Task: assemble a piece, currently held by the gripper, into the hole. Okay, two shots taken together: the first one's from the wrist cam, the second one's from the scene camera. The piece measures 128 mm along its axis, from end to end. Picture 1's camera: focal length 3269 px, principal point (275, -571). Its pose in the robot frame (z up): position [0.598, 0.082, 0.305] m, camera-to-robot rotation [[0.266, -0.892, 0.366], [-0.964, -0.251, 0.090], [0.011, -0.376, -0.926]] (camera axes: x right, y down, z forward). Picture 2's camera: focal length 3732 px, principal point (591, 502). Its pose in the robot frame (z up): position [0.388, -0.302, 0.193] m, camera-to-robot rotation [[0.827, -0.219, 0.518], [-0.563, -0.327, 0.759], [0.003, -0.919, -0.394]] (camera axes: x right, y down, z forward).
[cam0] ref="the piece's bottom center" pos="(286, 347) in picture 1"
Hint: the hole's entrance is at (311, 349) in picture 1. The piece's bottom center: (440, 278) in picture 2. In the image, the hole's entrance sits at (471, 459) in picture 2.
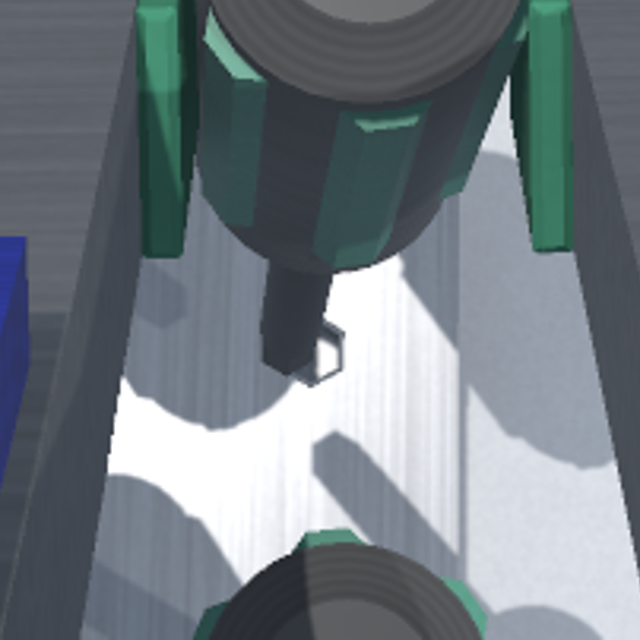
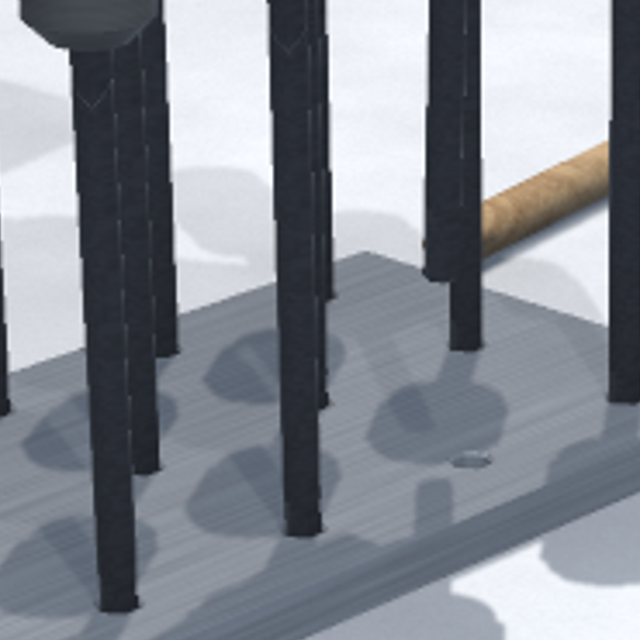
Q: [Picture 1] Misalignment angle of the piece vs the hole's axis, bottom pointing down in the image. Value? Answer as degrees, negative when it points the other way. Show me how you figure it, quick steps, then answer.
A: Bottom at (286, 347)
50 mm back along its center line: (308, 234)
If it were straight, that would be at (296, 262)
The difference has a component of 28.3 px up in the image
At about 14.96 px/mm, that's 28.3 / 14.96 = 1.9 mm
Its back end leans asin(1.9 / 50) = 2° that way, so its bottom points down in the image
Final answer: 2
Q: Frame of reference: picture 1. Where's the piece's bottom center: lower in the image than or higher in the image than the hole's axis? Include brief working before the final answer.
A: Bottom at (286, 347), hole at (311, 349)
Gap along the axis ≈ 25.8 mm
Pushed straight in, it lands at (282, 380)
Its miss has a component of 30.8 px down in the image
Scale that way ≈ 11.51 px/mm
Offset = 30.8 / 11.51 = 2.7 mm
Final answer: Lower
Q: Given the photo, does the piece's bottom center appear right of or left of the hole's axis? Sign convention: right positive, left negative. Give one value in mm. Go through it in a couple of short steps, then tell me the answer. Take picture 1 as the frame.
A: Bottom at (286, 347), hole at (311, 349)
Gap along the axis ≈ 25.8 mm
Pushed straight in, it lands at (282, 380)
Its miss has a component of 28.9 px left
Scale that way ≈ 11.18 px/mm
Offset = 28.9 / 11.18 = 2.6 mm
Final answer: -2.6
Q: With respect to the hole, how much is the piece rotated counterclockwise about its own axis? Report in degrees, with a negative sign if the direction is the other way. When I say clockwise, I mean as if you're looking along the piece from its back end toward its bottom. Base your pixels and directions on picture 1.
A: 2
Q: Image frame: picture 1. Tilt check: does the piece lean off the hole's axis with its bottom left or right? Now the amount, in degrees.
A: Left, 1 degree
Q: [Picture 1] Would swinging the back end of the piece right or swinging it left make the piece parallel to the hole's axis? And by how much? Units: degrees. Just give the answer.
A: Left, 1 degree
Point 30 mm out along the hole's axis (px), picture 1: (319, 307)
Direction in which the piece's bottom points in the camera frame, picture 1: [-0.03, 0.41, 0.91]
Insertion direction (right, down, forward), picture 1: [-0.01, 0.38, 0.93]
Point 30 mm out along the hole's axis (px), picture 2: (469, 247)
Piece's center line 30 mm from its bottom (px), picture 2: (446, 55)
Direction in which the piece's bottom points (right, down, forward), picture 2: [-0.04, 0.93, 0.38]
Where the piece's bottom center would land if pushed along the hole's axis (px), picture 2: (443, 460)
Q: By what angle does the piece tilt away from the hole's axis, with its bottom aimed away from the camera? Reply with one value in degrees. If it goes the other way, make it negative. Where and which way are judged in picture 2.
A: -1
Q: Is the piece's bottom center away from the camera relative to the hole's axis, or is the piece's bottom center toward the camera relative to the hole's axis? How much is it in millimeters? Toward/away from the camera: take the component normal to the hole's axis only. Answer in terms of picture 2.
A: Toward, 0.2 mm
